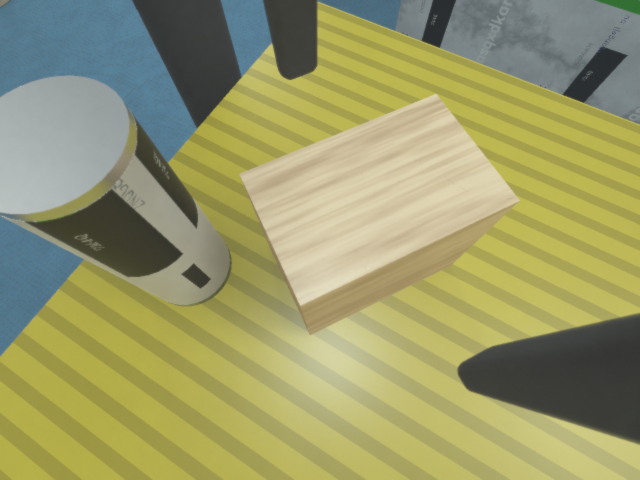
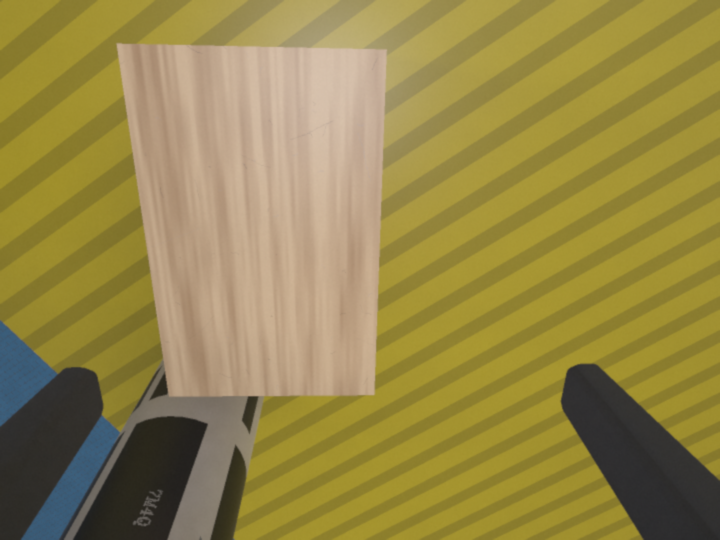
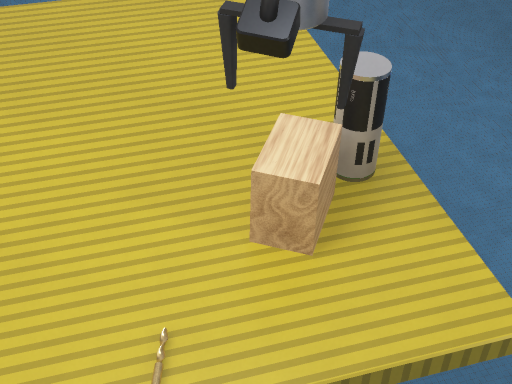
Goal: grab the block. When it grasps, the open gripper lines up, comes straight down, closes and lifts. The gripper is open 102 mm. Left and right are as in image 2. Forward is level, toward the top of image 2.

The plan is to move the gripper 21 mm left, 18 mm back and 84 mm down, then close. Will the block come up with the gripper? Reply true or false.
true

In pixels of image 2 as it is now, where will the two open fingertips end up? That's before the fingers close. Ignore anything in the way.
(149, 298) and (416, 297)
